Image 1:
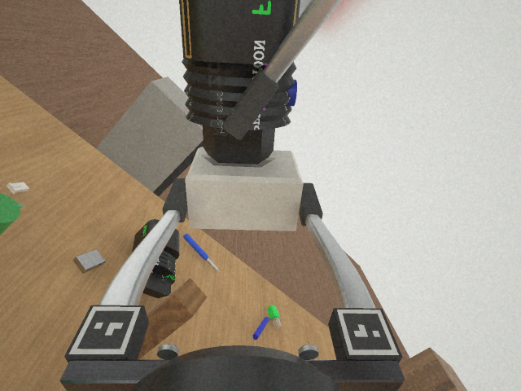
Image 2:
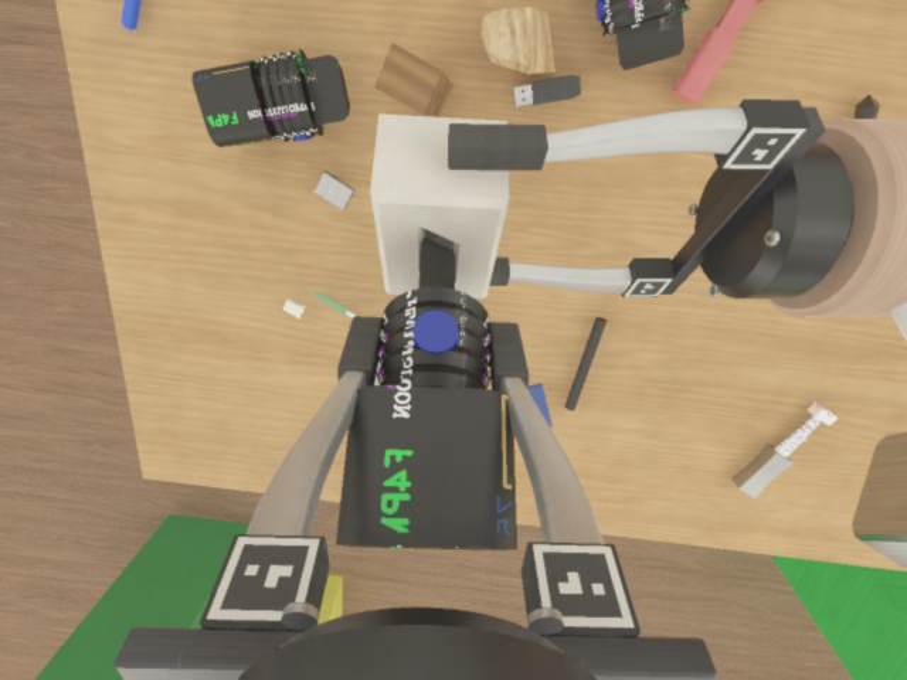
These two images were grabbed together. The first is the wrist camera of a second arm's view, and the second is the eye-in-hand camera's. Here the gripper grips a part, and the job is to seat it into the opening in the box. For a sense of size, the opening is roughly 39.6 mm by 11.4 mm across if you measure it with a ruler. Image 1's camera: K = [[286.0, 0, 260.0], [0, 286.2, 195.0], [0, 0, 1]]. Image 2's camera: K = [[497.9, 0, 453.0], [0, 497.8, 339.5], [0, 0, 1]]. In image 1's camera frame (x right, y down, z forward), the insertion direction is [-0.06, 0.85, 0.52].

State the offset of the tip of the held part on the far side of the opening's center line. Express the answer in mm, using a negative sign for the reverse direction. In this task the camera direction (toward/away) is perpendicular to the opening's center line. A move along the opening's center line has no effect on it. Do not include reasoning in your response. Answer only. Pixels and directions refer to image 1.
0.0
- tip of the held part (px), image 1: (238, 159)
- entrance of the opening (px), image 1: (238, 161)
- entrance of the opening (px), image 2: (438, 264)
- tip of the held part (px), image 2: (438, 266)
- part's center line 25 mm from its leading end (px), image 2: (435, 332)
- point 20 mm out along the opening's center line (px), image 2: (436, 316)
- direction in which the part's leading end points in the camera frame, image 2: [0.02, -0.92, 0.40]
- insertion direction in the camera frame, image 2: [0.02, -0.92, 0.40]
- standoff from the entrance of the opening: 0.9 mm
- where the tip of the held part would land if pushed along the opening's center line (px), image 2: (438, 264)
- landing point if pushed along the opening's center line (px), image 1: (238, 161)
